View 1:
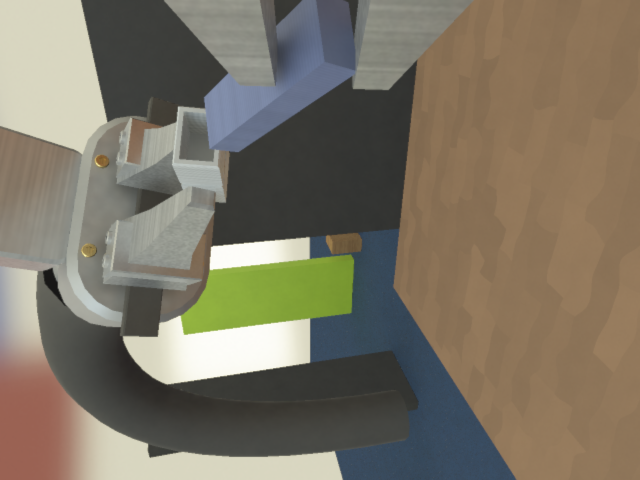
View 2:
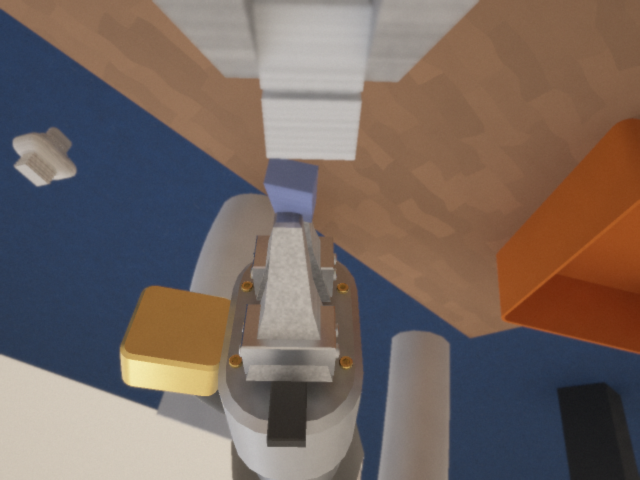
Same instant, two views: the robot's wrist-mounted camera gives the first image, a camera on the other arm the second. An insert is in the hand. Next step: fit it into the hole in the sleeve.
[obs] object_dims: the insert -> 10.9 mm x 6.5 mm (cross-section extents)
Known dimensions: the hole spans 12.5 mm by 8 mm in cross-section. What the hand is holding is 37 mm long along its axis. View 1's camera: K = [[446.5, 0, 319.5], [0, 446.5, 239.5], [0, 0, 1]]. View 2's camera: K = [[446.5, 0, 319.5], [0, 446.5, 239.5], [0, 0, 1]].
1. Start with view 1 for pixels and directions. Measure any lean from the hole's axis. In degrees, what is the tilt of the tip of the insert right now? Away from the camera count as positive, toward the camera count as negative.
+9°

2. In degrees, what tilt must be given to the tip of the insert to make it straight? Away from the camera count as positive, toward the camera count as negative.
-9°

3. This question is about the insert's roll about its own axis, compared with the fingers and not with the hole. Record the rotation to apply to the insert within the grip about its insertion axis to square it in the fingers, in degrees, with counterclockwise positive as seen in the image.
-11°

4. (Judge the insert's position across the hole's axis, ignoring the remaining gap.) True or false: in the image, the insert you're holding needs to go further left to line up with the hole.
True

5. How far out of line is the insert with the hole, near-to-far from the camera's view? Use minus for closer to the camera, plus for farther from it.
-6.0 mm

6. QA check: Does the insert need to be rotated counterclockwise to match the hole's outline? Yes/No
No

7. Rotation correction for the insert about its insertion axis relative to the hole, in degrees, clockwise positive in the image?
+11

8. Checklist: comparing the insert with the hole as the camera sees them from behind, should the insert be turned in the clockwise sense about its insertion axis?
Yes

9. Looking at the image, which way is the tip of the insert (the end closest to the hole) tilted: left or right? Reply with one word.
left
